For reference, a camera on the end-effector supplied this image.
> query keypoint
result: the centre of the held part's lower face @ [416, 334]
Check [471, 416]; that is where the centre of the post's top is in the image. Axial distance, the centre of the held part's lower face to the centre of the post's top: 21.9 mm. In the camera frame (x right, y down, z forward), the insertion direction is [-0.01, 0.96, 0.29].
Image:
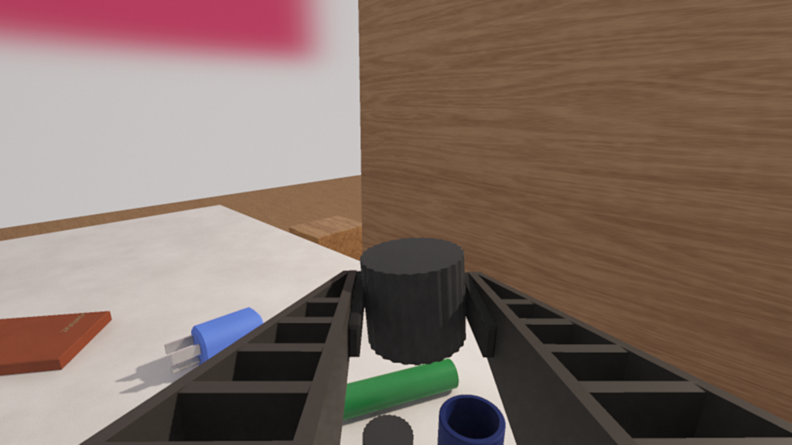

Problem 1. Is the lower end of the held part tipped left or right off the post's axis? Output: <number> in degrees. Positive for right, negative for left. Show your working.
Lower end at [416, 334]
10 mm back along its center line: [414, 295]
If it were straight, that would be at [418, 295]
The difference has a component of 3.8 px left
At about 4.49 px/mm, that's 3.8 / 4.49 = 0.8 mm
Its back end leans asin(0.8 / 10) = 5° that way, so its lower end points right
So: 5
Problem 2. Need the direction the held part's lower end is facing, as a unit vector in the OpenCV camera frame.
[0.07, 0.96, 0.27]
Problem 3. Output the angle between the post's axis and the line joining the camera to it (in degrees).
47°
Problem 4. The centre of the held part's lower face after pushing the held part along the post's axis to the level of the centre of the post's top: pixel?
[414, 411]
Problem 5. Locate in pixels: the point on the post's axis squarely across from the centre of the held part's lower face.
[478, 338]
